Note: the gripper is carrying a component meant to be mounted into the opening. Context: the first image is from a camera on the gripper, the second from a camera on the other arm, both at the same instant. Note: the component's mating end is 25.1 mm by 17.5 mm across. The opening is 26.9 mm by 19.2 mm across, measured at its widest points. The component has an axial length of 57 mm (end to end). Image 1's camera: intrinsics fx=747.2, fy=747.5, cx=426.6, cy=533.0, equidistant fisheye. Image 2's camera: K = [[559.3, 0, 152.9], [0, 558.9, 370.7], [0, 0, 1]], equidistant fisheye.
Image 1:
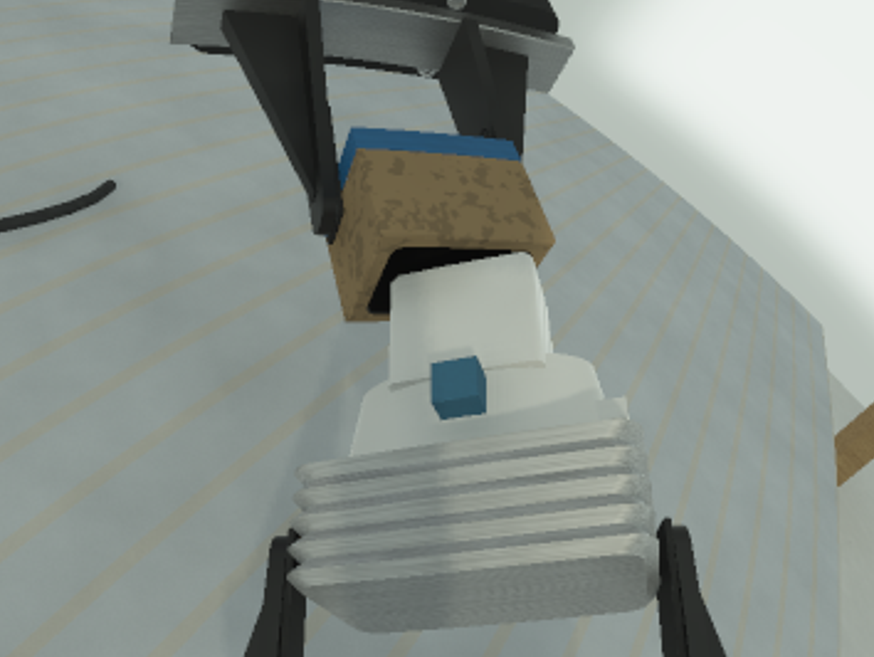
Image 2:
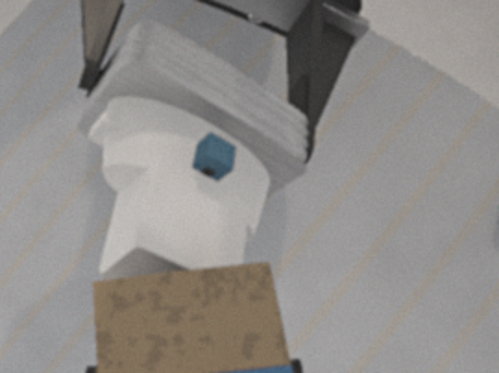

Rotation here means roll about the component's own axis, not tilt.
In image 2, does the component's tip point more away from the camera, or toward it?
toward

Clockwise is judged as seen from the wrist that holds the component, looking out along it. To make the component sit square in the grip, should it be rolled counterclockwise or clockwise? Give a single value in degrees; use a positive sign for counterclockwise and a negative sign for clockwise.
-13
